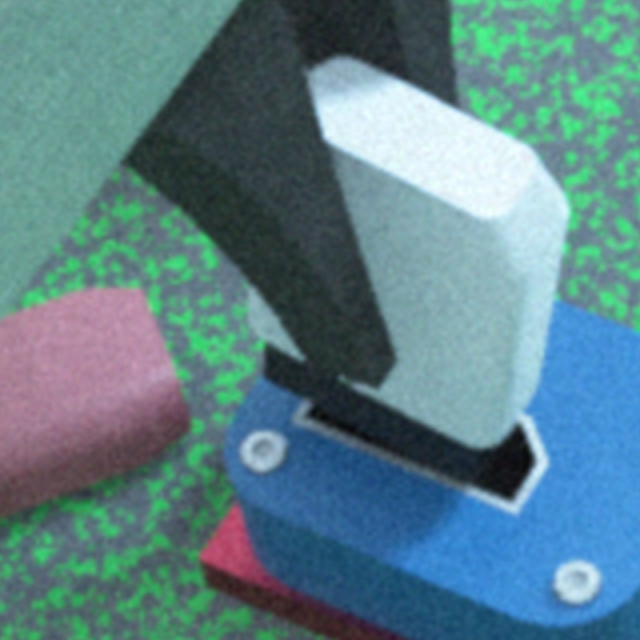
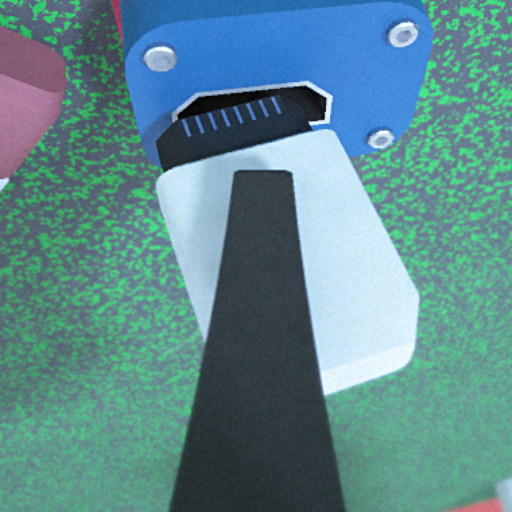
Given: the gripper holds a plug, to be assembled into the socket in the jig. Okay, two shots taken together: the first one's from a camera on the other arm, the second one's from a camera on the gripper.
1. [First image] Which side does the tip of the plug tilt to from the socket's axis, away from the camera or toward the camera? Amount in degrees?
5.2 deg away
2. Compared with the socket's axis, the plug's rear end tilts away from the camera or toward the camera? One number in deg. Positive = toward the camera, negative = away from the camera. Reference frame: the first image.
+5.2
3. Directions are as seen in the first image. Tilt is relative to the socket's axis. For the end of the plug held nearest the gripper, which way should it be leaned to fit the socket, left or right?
left
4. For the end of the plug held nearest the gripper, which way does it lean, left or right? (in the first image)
right
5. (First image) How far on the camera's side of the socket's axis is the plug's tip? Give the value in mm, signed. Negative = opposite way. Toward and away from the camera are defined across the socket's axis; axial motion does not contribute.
-2.4
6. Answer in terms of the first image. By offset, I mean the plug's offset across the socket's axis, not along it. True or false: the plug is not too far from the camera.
False
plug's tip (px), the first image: (388, 402)
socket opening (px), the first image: (428, 426)
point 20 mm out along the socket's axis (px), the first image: (406, 310)
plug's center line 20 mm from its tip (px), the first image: (399, 294)
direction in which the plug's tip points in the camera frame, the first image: [-0.15, 0.54, 0.83]
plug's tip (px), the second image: (228, 125)
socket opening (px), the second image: (253, 110)
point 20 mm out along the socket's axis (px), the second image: (272, 212)
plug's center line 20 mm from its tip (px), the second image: (270, 223)
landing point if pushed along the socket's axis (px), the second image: (227, 114)
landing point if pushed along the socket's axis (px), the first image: (390, 414)
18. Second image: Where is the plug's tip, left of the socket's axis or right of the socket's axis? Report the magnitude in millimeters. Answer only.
4.2 mm left
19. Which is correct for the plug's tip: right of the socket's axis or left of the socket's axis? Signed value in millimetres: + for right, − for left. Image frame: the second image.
-4.2
